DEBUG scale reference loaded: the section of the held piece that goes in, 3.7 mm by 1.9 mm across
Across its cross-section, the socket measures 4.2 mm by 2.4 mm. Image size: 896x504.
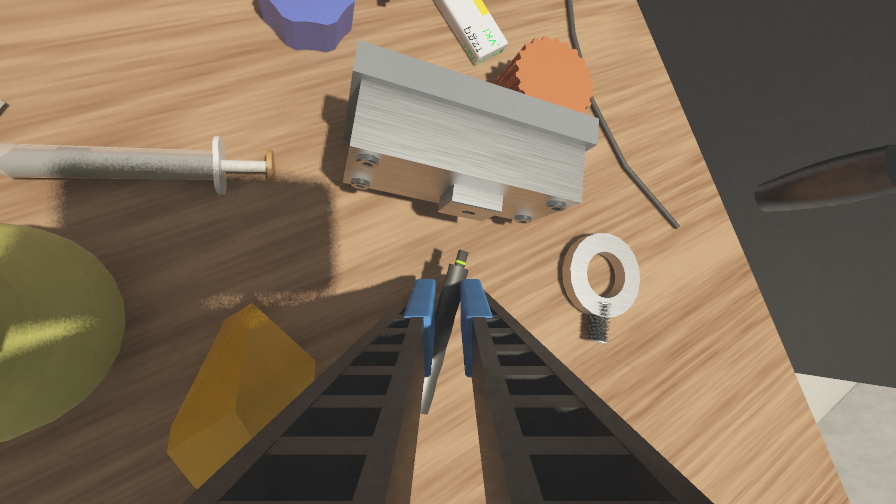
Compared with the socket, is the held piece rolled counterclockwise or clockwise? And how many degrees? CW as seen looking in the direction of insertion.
Can't tell exactly from this view: probably between 33 degrees clockwise and 10 degrees counterclockwise. I'd look again from closer, or from another side.
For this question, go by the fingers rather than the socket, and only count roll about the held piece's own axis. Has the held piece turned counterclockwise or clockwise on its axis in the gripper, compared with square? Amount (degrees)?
Can't tell exactly from this view: somewhere between 35 degrees clockwise and 9 degrees counterclockwise. I'd look again from closer, or from another side.
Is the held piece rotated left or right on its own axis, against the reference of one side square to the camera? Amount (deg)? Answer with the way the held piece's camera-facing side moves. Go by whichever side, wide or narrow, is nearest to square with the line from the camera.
Hard to tell from this view: probably between 8 degrees right and 51 degrees right. I'd look again from closer, or from another side.
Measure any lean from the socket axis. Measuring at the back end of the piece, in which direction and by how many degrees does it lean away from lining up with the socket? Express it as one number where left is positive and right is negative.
+9°
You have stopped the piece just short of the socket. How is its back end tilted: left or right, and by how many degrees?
Left, 9°
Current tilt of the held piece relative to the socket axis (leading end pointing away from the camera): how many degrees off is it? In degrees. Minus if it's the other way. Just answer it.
3
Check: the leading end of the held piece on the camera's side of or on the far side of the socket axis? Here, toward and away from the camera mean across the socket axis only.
Far side
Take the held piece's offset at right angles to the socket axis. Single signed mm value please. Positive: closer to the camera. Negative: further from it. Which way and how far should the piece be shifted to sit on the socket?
7
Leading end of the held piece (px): (463, 251)
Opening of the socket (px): (468, 212)
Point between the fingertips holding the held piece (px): (448, 301)
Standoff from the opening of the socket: 12 mm
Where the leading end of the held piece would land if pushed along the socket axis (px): (467, 217)
